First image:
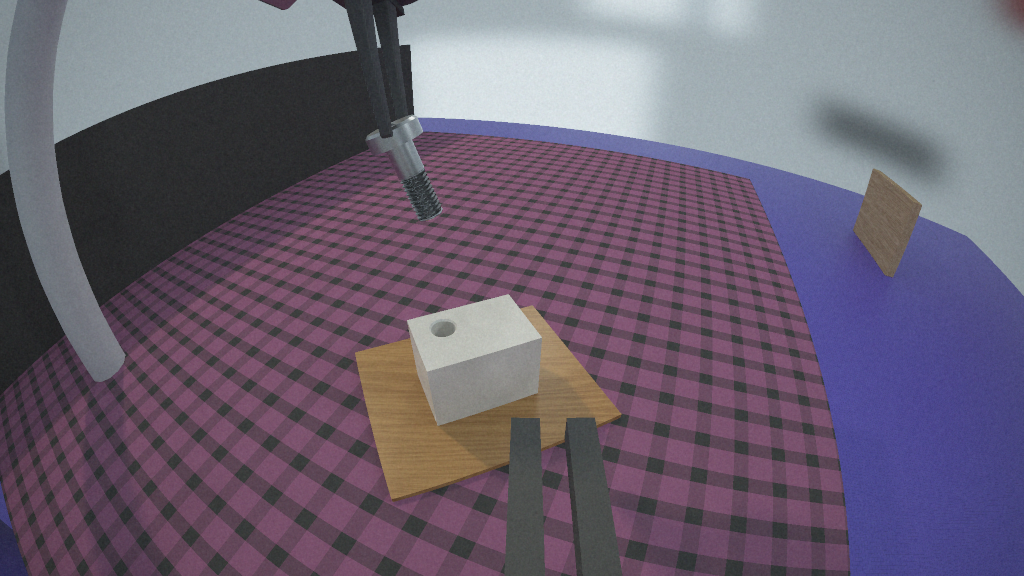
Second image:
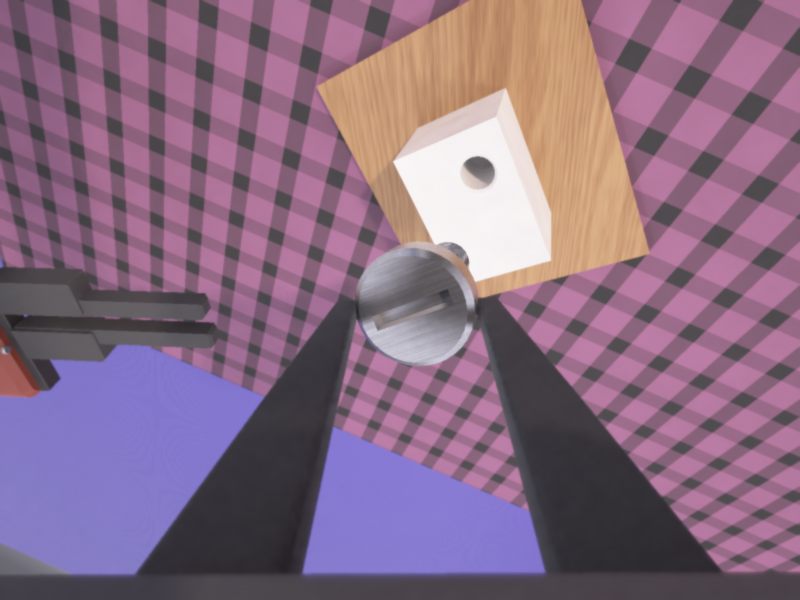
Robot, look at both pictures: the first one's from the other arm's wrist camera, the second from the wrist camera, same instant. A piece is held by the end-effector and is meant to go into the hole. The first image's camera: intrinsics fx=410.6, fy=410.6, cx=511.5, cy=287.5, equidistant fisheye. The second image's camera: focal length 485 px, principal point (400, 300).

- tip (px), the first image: (430, 215)
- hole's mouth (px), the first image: (443, 327)
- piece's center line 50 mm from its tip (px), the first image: (394, 136)
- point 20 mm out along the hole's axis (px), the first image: (440, 304)
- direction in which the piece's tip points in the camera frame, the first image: [0.32, 0.78, 0.54]
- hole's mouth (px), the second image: (477, 174)
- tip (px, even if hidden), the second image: (447, 263)
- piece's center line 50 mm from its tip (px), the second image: (417, 302)
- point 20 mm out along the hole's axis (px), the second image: (471, 190)
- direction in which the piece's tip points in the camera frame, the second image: [0.25, -0.27, 0.93]
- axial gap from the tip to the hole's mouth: 84.3 mm
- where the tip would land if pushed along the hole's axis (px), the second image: (476, 174)
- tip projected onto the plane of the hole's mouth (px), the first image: (443, 327)

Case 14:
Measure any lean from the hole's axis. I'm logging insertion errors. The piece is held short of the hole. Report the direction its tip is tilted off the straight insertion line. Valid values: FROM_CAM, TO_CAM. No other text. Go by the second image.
FROM_CAM

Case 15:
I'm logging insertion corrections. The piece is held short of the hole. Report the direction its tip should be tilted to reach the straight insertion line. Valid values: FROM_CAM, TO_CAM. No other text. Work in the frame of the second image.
TO_CAM

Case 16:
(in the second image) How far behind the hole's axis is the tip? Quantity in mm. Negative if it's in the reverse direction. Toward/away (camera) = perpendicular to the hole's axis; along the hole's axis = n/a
0.0

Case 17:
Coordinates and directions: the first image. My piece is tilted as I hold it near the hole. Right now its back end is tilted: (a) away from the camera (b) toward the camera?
a
